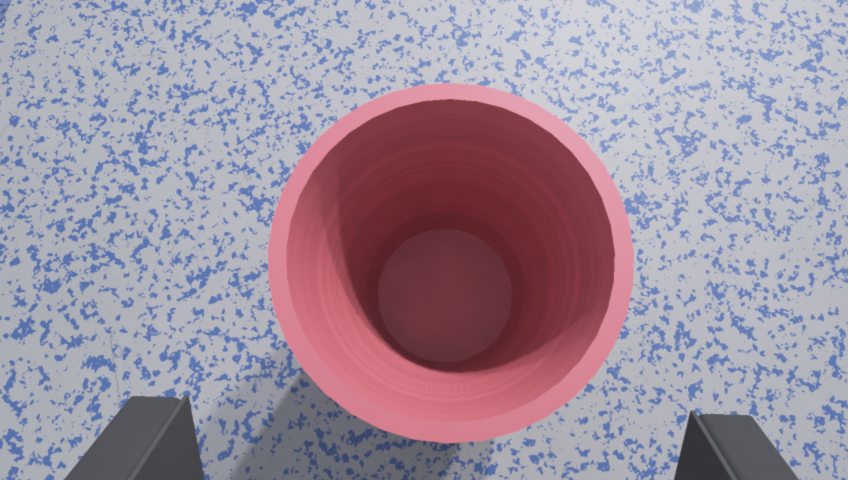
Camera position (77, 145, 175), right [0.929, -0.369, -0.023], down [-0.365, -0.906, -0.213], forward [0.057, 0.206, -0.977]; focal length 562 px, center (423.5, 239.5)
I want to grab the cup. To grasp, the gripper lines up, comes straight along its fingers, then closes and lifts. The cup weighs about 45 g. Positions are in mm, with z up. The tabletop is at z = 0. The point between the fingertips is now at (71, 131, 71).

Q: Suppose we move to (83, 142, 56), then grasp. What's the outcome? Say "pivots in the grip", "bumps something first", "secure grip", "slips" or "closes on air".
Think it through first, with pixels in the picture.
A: Open fingertips: (269, 357) and (676, 369)
Their height above the table: 56 mm
Way in: clear.
The fingers overlap it by 21 mm from their tips.
Width at the pads: 59 mm
Once gripped, the pads press on it about 20° from head-on.
Weight: about 45 g
Center of mass: (446, 279)
The pads can hold that.
Answer: secure grip
